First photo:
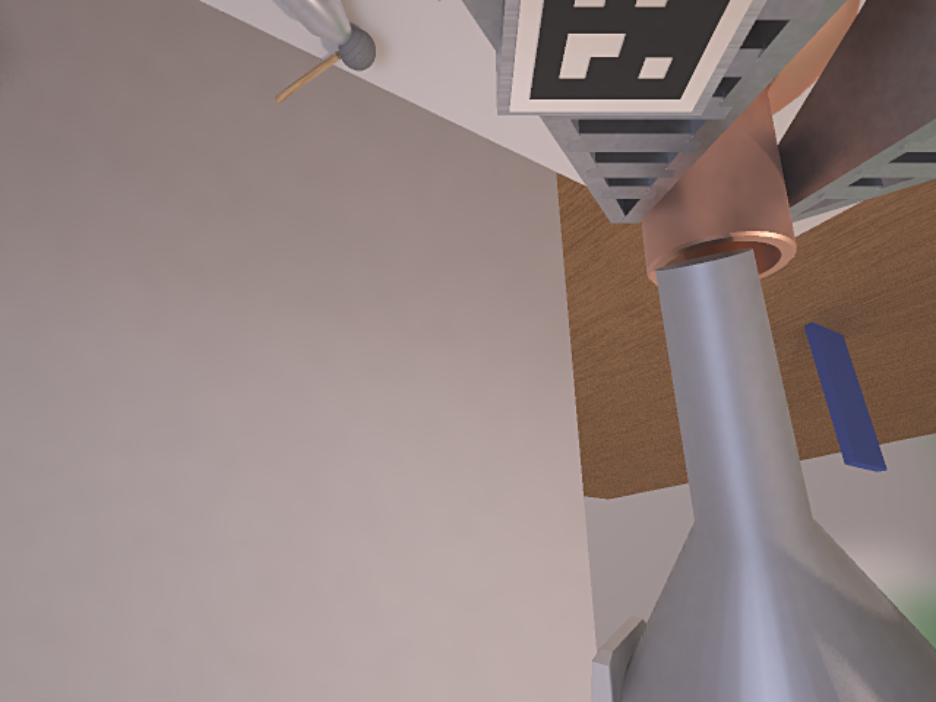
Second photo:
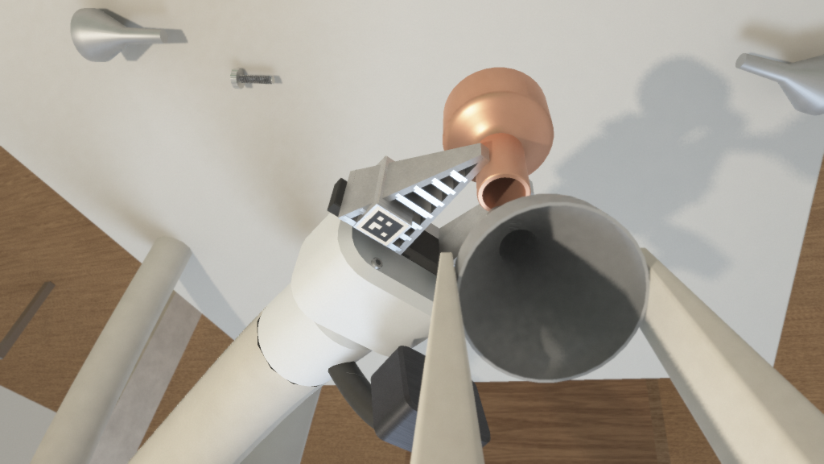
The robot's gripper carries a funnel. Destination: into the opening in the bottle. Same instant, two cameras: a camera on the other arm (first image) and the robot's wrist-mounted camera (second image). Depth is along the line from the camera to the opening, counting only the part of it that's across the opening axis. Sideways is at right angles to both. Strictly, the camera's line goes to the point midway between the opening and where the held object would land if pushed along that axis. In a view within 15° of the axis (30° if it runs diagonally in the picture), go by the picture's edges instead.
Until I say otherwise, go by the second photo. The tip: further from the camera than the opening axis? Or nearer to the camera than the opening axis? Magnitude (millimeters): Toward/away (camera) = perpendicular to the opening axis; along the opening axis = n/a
further, 10.0 mm

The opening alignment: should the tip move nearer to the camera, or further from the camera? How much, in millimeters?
nearer, 10.0 mm

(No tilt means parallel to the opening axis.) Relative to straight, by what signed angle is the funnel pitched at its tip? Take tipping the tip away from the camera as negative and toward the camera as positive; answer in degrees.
-26.2°

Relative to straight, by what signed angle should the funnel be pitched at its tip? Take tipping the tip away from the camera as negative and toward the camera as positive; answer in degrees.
+26.2°

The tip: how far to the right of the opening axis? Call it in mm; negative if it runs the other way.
-2.3

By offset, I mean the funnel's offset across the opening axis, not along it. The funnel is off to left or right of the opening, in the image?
Left

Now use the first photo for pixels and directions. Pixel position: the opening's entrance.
(718, 266)

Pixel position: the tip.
(702, 259)

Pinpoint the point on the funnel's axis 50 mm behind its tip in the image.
(768, 609)

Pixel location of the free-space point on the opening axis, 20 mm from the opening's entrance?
(737, 404)

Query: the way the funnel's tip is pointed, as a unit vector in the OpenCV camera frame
[-0.24, -0.96, -0.13]

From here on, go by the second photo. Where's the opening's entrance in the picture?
(503, 194)

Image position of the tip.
(500, 220)

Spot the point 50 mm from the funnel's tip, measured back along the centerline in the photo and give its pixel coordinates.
(529, 263)

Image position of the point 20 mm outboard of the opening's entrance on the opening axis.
(508, 231)

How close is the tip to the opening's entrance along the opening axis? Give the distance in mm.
2.8 mm

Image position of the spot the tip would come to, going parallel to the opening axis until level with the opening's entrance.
(499, 216)

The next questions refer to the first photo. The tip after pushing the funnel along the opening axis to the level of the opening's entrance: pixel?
(699, 240)
